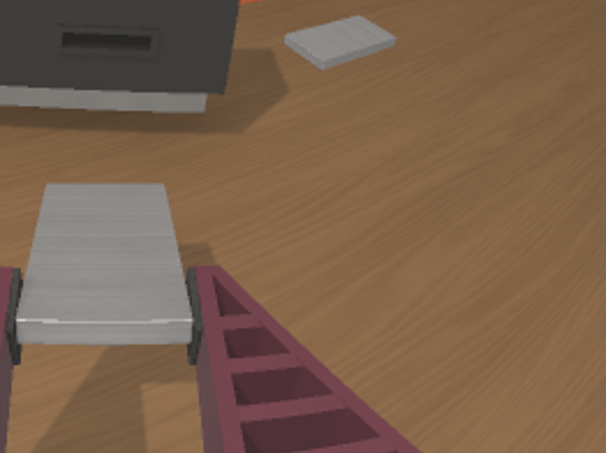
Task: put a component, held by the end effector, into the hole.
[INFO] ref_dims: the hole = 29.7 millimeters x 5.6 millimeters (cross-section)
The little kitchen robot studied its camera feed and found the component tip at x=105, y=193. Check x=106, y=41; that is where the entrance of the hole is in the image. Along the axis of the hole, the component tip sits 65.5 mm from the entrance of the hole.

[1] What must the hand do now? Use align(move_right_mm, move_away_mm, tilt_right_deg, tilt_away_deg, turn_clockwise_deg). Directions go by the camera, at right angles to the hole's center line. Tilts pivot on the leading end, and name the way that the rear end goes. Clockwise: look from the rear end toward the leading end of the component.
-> align(0.8, -6.8, 0, 19, 3)

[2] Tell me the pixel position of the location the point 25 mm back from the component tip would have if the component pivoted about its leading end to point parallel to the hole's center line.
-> x=105, y=268

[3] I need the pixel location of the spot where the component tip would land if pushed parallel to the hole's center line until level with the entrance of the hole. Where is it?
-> x=104, y=59
